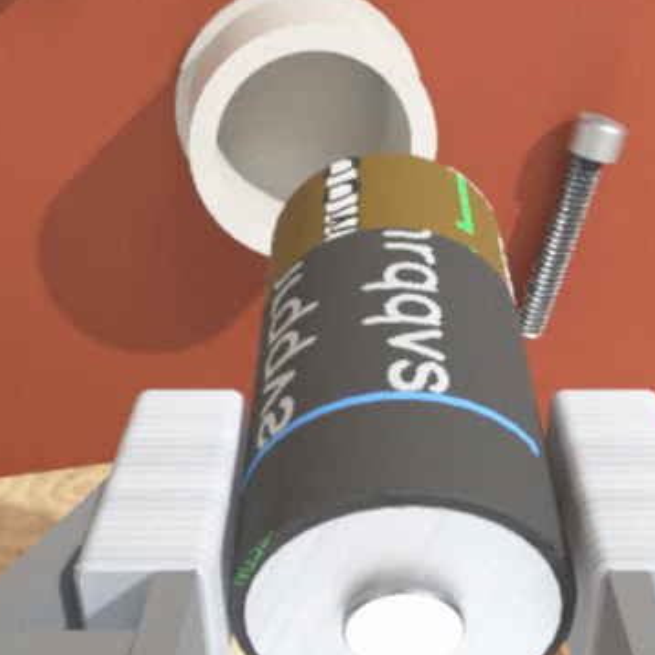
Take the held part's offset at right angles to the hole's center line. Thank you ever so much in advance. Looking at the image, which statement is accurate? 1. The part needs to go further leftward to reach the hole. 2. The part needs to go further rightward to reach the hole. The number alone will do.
1
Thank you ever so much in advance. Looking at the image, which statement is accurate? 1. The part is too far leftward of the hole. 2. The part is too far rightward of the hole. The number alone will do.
2
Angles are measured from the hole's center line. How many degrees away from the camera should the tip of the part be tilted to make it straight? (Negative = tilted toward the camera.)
6°
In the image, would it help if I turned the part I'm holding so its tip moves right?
No
